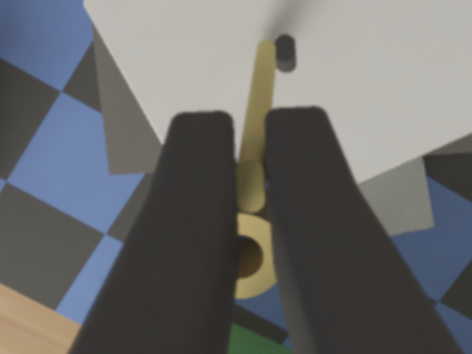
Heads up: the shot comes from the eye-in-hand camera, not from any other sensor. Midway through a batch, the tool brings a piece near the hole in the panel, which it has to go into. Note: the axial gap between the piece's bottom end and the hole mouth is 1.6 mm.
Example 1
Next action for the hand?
Swing the piece's rear end 2.4° right and 7.6° away from the camera, pivoting on its leading end. Move the piece 4 mm right. Then guide it straight in.
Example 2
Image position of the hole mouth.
(286, 53)
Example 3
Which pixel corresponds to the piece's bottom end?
(266, 57)
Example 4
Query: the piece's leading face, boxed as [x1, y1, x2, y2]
[256, 39, 276, 76]
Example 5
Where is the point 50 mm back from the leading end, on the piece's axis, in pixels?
(258, 122)
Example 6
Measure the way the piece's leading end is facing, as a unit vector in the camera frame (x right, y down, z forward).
[0.02, -0.27, 0.96]
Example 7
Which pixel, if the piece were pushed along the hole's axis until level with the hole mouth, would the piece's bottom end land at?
(266, 55)
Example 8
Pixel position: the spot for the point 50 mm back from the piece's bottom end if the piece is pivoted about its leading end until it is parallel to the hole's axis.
(276, 160)
